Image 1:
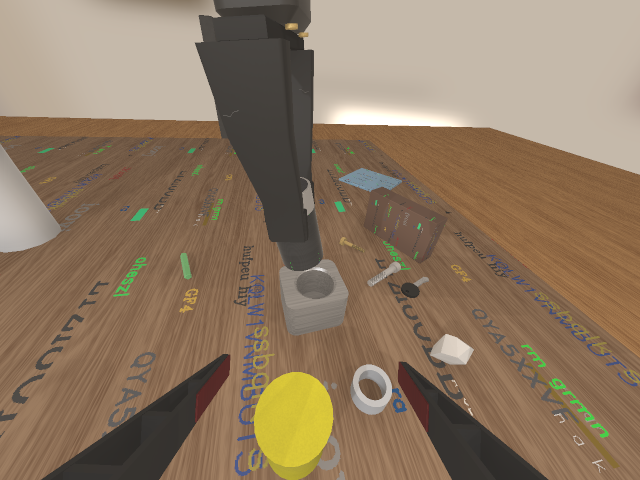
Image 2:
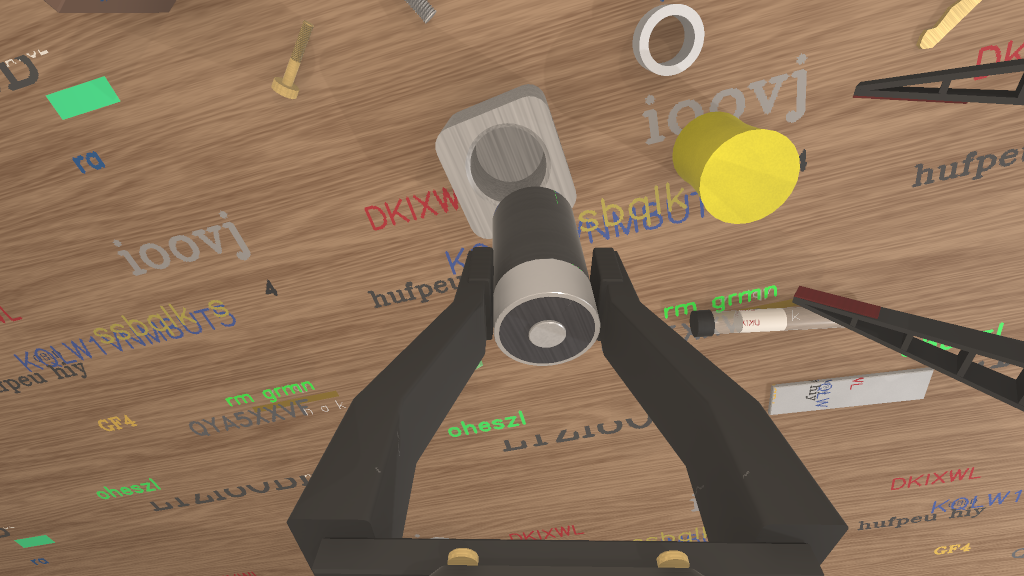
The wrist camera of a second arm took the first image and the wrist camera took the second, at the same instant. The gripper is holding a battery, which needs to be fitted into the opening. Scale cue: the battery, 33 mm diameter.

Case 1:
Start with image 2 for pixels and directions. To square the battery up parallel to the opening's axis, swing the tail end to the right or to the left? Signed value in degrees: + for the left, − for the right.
3

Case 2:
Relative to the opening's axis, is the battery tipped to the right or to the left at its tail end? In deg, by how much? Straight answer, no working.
3° right

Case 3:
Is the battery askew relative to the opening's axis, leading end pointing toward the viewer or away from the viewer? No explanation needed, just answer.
toward

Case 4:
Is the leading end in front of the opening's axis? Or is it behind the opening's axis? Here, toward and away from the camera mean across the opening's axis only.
behind

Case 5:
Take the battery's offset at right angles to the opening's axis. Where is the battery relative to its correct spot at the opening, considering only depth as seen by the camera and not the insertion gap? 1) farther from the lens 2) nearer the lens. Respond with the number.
1
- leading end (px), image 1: [303, 256]
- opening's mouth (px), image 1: [315, 282]
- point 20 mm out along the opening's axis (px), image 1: [316, 266]
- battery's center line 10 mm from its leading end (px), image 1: [300, 246]
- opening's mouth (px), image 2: [508, 167]
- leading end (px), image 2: [533, 222]
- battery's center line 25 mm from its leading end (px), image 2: [537, 260]
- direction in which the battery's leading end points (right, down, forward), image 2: [-0.04, -0.66, 0.75]
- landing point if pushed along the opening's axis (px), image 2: [531, 189]
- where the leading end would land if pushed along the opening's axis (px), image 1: [302, 289]

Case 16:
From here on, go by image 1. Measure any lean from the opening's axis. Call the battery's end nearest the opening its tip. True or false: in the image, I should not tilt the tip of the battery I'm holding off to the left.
False

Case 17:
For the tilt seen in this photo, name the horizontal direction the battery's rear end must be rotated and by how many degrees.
Right, 11°
